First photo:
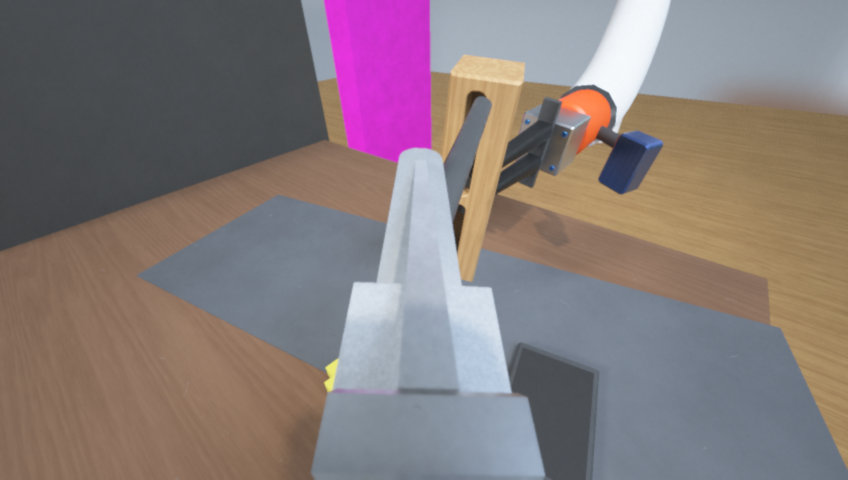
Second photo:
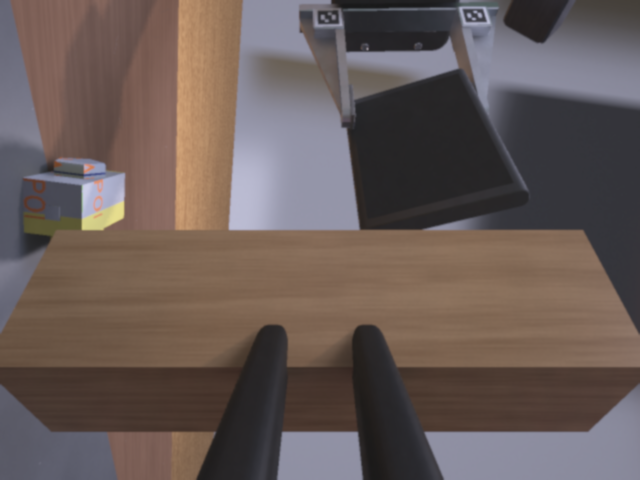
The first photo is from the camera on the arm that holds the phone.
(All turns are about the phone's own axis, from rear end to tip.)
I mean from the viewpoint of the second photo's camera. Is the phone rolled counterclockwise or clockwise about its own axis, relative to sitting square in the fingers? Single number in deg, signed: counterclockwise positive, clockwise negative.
17.6

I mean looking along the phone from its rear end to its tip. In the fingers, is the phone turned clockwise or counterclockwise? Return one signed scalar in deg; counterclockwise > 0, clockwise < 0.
-17.6

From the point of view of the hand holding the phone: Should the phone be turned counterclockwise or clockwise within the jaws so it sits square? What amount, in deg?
Counterclockwise, 17.6°

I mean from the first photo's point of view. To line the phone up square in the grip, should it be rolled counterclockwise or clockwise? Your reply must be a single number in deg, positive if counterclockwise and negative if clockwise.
17.6
